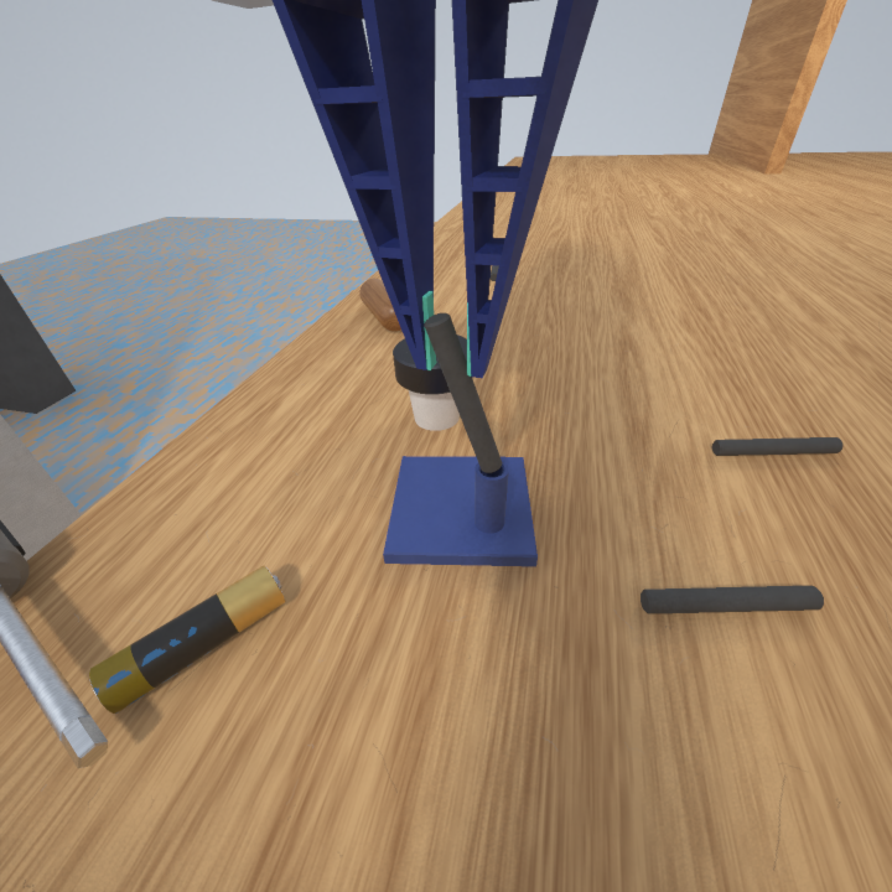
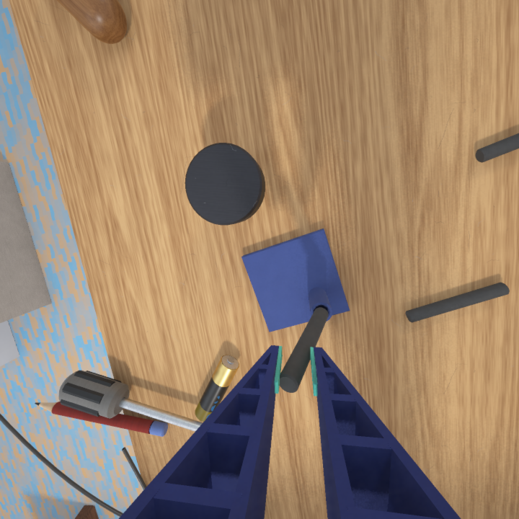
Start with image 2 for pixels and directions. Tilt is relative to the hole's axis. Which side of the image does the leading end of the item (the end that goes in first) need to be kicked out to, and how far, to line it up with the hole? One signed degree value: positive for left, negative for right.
18°

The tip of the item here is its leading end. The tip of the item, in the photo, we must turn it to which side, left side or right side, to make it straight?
left

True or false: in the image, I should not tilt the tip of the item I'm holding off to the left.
False
